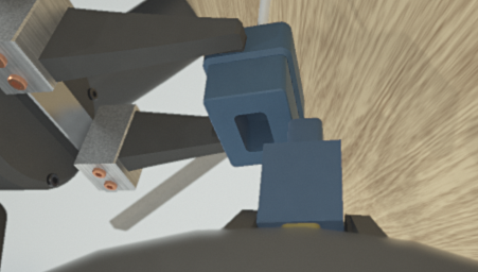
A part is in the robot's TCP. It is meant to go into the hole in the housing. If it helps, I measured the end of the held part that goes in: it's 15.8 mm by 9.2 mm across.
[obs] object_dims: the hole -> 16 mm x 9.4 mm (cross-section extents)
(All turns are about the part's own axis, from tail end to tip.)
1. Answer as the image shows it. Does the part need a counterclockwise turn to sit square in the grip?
no

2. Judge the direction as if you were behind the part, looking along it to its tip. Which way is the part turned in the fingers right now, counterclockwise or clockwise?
counterclockwise

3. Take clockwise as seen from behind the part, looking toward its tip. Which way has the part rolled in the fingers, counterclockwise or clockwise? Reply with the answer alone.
counterclockwise

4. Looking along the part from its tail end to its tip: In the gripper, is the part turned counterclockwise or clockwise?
counterclockwise
